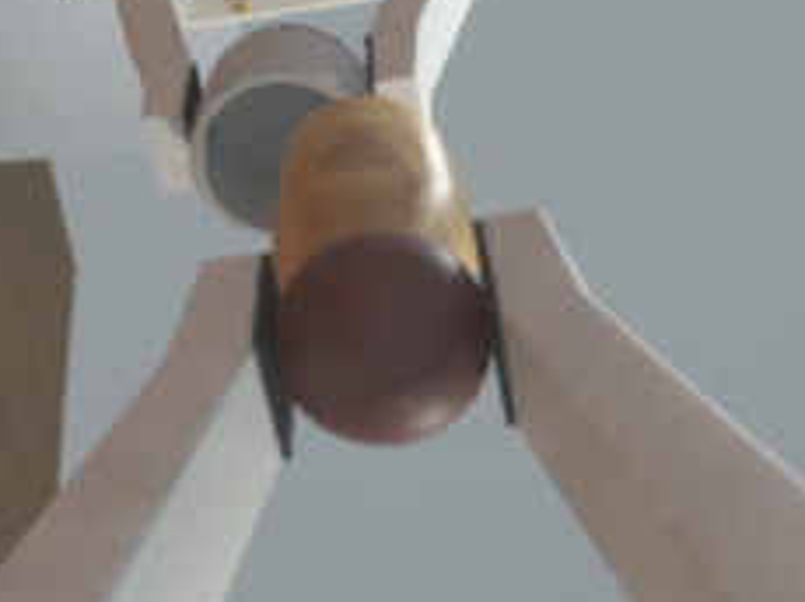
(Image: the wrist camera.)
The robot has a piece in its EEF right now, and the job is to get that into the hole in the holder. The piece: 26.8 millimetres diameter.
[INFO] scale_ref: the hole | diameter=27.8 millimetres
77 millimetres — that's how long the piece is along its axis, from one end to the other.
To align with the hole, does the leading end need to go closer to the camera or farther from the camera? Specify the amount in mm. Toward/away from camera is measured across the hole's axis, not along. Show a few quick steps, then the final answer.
Leading end at (366, 175), hole at (282, 159)
Gap along the axis ≈ 10.2 mm
Pushed straight in, it lands at (365, 149)
Its miss has a component of 13.9 px closer to the camera
Scale that way ≈ 5.47 px/mm
Offset = 13.9 / 5.47 = 2.5 mm
Final answer: 2.5 mm farther

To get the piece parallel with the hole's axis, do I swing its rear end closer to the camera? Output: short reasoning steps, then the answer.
Leading end at (366, 175)
50 mm back along its center line: (377, 289)
If it were straight, that would be at (371, 346)
The difference has a component of 54.5 px closer to the camera
At about 6.96 px/mm, that's 54.5 / 6.96 = 7.8 mm
Its rear end leans asin(7.8 / 50) = 9° that way, so its leading end points farther from the camera
Final answer: no
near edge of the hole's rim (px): (285, 82)
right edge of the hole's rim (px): (366, 163)
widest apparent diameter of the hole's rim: 166 px
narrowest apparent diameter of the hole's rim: 149 px
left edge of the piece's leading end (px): (284, 172)
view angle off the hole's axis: 24°
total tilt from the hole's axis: 9°
